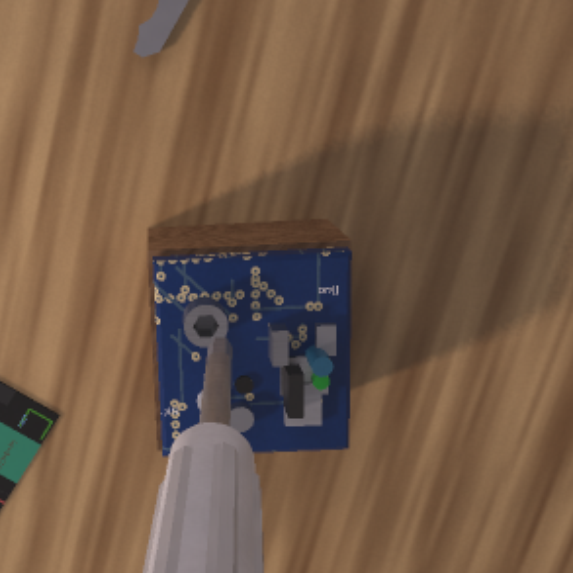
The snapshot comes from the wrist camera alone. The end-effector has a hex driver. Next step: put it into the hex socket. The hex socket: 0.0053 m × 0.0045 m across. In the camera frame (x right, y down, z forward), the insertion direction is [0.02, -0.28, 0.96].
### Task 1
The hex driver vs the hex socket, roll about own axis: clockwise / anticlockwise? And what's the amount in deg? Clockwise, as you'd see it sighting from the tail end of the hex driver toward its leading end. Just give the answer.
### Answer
2° clockwise
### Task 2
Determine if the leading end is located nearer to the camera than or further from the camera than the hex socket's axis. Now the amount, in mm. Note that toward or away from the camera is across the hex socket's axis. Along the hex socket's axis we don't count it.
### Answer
0.5 mm further
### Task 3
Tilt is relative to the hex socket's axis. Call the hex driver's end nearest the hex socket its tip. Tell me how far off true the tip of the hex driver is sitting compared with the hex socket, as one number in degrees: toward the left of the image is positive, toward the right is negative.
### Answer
-5°
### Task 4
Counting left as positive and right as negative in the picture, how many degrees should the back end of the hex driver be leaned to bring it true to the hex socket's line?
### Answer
-5°
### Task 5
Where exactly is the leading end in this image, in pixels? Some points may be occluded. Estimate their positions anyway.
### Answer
[220, 346]
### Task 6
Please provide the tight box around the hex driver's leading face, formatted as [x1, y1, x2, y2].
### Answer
[208, 336, 231, 356]
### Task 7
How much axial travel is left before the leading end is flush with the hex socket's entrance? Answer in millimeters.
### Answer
13.6 mm
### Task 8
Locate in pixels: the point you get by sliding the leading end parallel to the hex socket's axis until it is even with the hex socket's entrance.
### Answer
[215, 326]
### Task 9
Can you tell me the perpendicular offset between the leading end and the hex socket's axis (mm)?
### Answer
1.9
